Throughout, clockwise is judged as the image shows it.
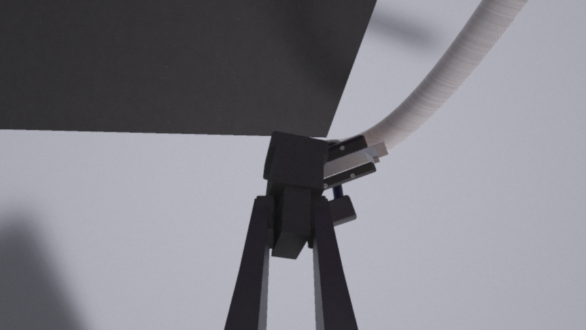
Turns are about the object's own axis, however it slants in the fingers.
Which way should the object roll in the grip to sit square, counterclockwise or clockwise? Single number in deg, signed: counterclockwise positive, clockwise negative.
12
